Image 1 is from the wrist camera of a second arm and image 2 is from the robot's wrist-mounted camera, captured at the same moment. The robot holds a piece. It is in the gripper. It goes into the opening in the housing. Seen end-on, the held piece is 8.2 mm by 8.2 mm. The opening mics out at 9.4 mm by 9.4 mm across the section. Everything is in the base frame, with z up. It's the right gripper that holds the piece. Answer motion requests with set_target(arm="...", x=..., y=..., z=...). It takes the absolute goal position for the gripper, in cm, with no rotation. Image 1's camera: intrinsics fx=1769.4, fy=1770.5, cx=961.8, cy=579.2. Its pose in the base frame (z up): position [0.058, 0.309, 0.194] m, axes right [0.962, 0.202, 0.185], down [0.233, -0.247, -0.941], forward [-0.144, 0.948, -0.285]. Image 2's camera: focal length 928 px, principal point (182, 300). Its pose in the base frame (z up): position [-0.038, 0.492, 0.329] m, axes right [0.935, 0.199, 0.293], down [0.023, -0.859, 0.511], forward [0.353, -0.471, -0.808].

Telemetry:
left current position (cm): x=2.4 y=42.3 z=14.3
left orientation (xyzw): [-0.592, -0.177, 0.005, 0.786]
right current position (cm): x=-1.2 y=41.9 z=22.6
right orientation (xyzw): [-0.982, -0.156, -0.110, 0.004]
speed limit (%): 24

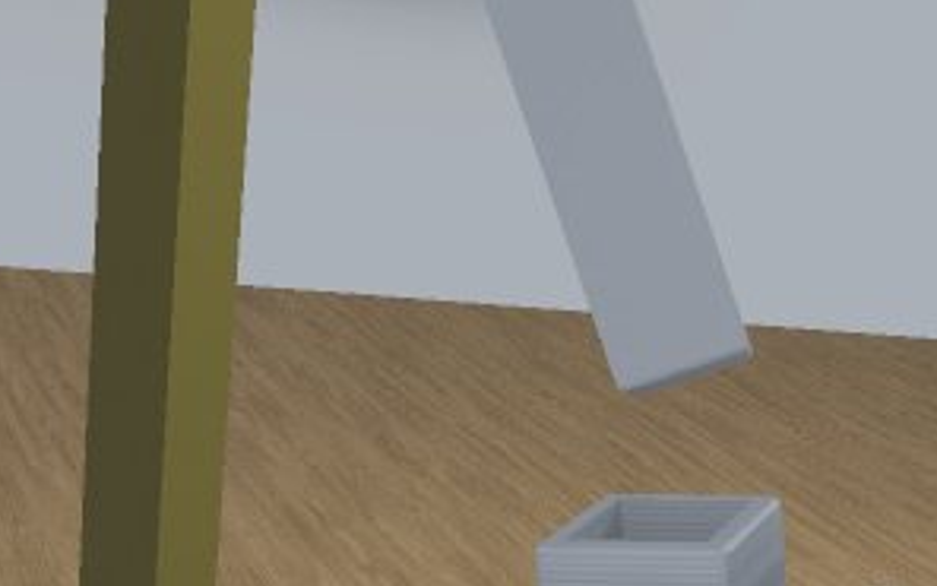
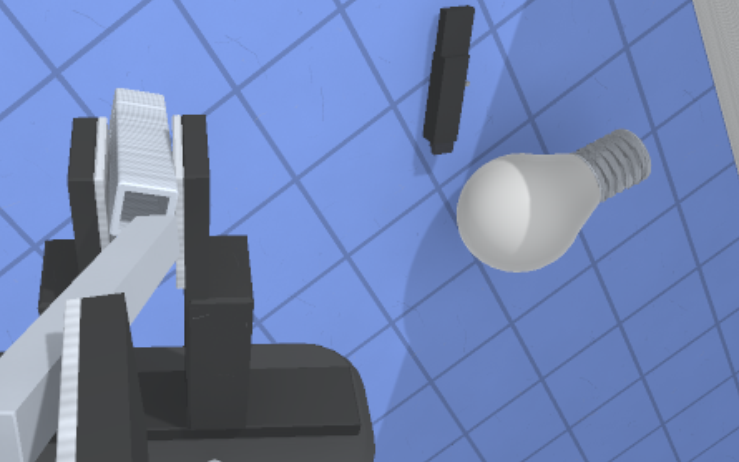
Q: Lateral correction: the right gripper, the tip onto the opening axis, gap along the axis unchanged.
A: set_target(arm="right", x=-1.4, y=41.8, z=22.5)
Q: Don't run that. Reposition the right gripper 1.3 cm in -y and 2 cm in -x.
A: set_target(arm="right", x=-3.2, y=40.6, z=22.6)
